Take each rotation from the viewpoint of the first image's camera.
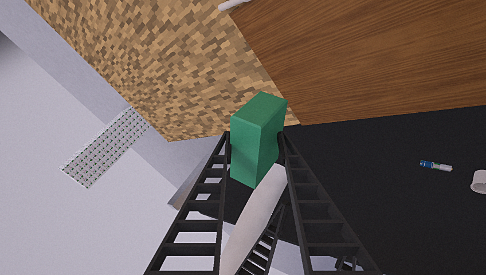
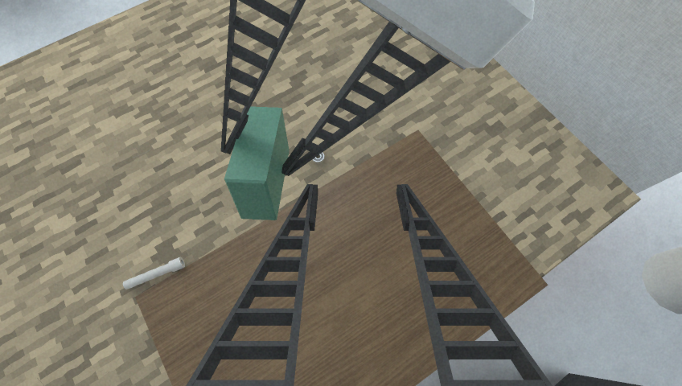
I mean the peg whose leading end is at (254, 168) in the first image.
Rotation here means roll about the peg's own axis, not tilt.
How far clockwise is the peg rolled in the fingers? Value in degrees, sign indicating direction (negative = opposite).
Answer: 32
